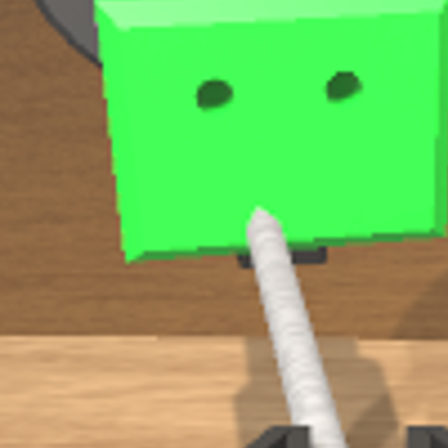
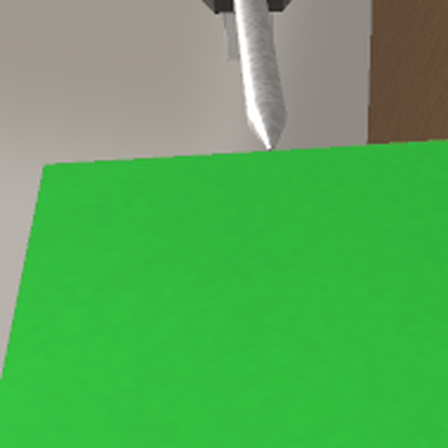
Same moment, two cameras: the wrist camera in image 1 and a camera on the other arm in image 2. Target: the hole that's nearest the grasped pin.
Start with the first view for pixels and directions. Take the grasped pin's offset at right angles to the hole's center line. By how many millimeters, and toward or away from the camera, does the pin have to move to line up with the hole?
4.3 mm toward the camera.
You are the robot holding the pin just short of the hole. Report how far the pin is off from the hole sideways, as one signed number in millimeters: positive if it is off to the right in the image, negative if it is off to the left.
+1.4 mm
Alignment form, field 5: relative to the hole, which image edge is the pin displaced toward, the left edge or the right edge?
Right edge
